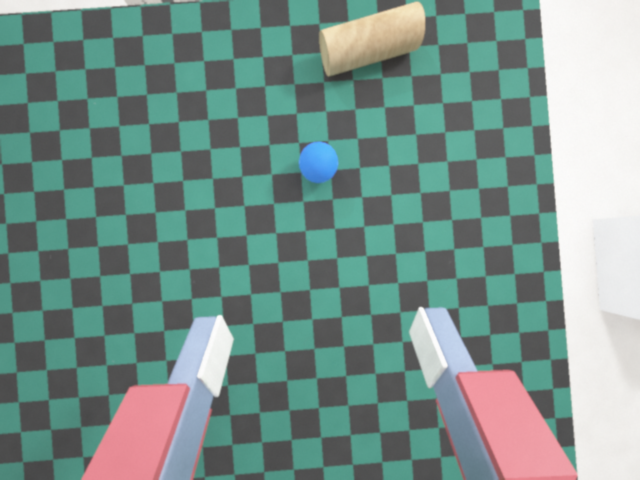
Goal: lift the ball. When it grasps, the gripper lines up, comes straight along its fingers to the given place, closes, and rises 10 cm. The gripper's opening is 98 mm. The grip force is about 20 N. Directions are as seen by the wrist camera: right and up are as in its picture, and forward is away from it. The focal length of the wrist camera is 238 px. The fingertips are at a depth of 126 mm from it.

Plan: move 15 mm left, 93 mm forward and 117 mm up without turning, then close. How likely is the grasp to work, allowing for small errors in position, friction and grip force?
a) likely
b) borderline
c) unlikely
b

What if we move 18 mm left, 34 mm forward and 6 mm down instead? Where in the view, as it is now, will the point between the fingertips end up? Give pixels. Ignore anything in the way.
(294, 314)

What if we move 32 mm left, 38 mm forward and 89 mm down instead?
(274, 434)
